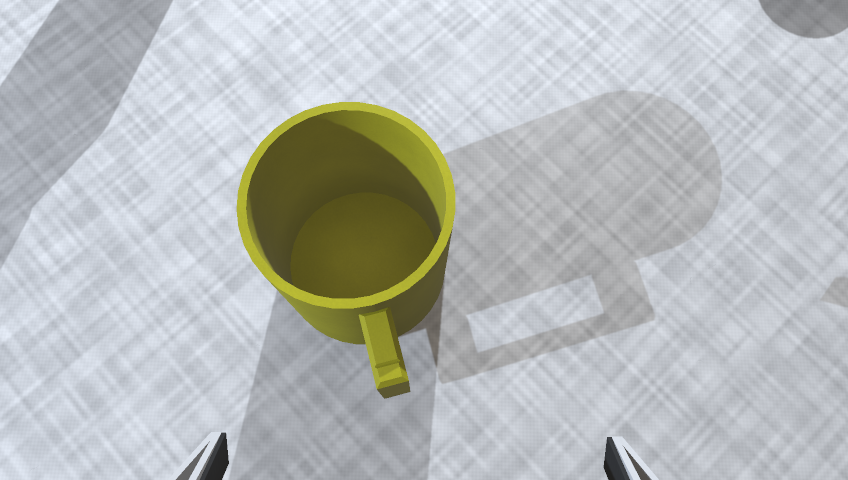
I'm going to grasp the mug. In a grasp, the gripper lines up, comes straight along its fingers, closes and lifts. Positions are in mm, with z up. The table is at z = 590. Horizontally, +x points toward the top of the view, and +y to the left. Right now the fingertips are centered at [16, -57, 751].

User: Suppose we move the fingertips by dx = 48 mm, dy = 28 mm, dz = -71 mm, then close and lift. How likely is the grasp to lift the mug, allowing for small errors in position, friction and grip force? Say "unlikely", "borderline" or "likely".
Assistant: unlikely
